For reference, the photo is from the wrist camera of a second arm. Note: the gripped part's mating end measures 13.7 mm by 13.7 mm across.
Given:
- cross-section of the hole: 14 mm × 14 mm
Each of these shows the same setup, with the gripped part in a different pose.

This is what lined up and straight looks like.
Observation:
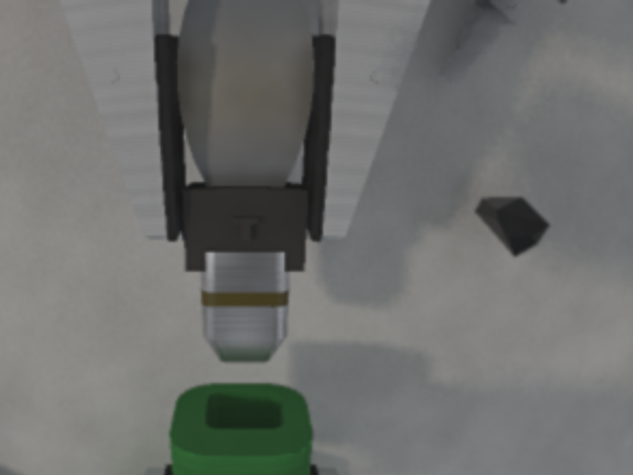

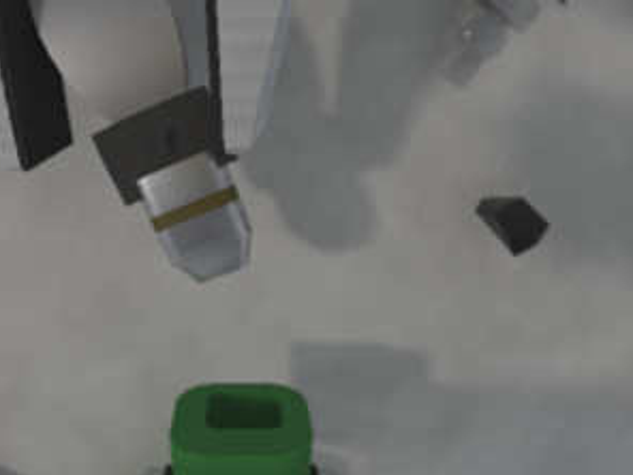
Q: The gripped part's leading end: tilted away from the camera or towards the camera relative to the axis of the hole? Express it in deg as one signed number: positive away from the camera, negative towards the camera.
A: -2
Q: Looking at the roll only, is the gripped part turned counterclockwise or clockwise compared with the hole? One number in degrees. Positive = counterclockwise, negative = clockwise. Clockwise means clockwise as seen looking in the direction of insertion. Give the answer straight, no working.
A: 0
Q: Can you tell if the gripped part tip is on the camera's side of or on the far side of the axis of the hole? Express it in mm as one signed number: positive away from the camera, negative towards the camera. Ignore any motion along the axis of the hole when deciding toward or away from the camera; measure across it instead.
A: 1.8
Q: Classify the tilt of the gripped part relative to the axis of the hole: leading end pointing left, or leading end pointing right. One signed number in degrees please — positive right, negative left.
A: 21
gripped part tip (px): (224, 269)
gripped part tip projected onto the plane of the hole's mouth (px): (226, 404)

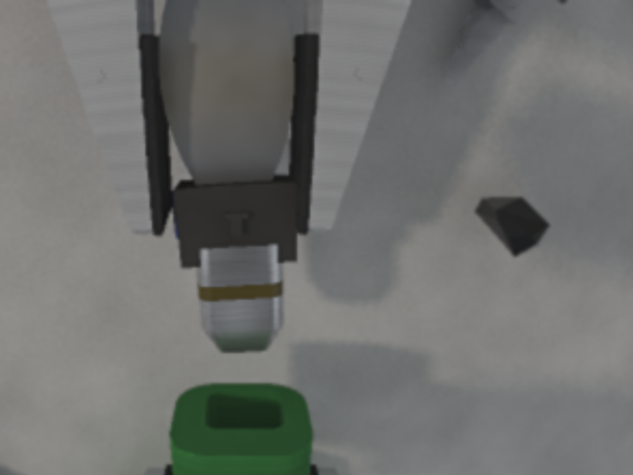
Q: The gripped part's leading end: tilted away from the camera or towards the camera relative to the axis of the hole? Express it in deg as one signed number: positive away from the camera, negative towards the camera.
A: 2
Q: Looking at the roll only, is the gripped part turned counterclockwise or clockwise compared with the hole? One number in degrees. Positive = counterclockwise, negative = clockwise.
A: 1
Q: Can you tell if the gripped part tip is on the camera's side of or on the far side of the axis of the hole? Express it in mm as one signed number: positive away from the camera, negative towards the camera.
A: 3.2
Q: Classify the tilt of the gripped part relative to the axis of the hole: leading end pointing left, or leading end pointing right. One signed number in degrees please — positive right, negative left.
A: 3
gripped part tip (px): (243, 342)
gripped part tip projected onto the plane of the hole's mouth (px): (243, 401)
